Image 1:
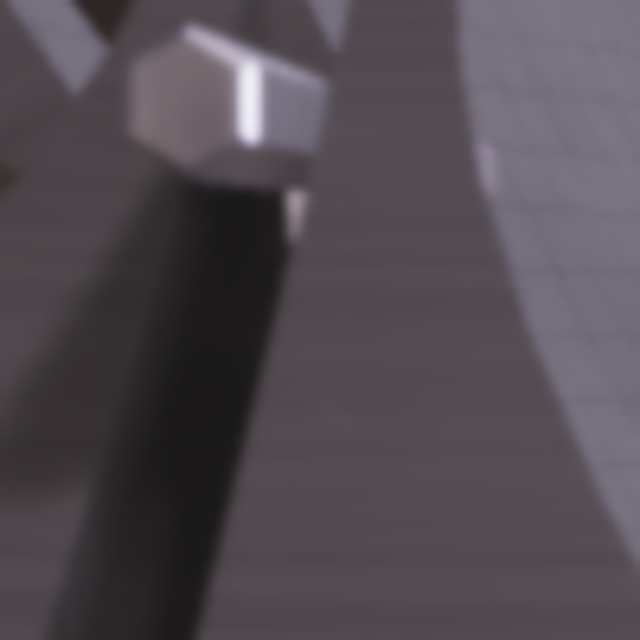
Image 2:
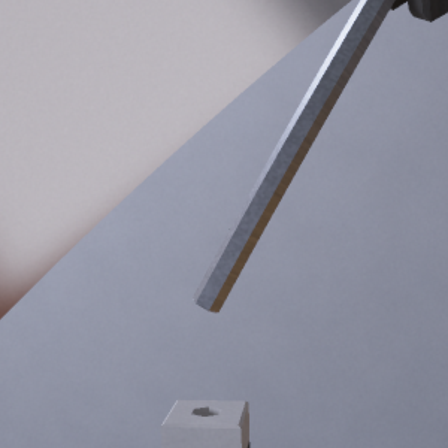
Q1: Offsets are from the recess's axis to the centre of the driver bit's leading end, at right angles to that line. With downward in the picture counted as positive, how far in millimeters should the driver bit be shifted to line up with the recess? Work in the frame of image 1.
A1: -1.5 mm

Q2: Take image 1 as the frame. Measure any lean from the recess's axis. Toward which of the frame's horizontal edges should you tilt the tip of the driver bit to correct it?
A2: Toward the bottom edge

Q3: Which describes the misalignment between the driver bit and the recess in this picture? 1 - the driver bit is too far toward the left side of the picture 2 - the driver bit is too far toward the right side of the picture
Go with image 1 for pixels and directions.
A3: 2

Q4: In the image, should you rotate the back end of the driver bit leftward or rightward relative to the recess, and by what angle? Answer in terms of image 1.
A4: Rightward, 20°

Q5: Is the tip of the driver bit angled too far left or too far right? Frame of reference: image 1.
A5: Too far right
